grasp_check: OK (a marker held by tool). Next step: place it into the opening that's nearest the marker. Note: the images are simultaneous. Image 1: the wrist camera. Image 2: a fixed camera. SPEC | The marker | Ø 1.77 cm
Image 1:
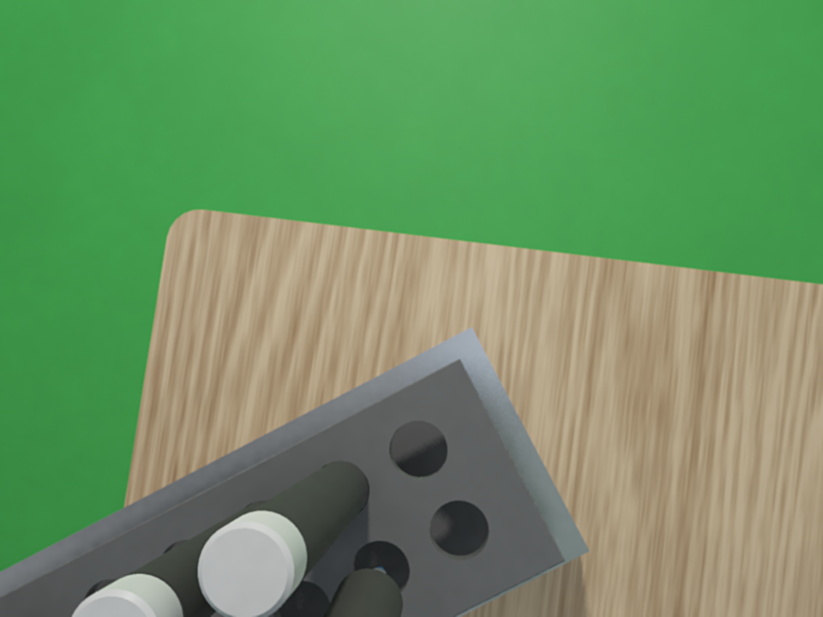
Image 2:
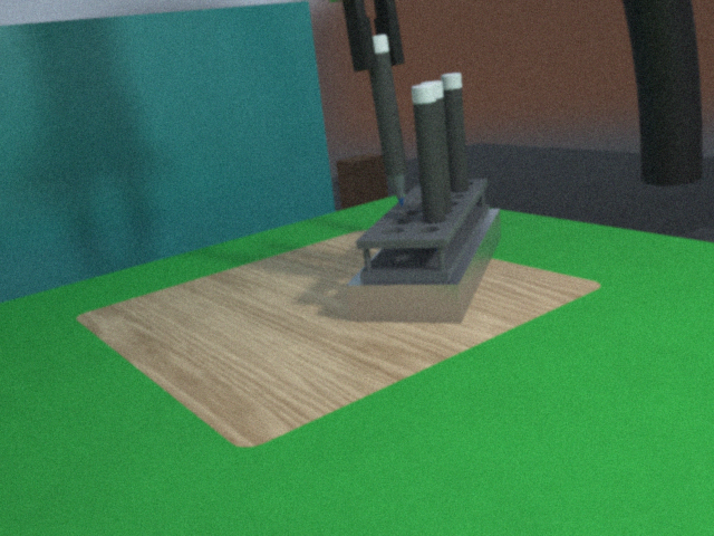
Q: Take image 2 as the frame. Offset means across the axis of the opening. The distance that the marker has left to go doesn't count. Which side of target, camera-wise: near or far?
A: Near.
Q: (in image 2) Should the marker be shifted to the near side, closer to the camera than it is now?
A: No
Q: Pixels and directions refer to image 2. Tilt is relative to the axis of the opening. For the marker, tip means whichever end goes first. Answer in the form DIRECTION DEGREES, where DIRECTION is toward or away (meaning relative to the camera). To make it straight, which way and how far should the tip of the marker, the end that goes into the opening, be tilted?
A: away 3
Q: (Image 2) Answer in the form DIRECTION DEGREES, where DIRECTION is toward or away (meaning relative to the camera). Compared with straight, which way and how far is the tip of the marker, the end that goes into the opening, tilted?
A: toward 3
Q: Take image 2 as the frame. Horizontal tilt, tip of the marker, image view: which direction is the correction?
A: Left
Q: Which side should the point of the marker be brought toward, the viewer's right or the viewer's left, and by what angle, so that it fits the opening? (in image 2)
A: The viewer's left, 3°
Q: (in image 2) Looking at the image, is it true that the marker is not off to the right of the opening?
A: No
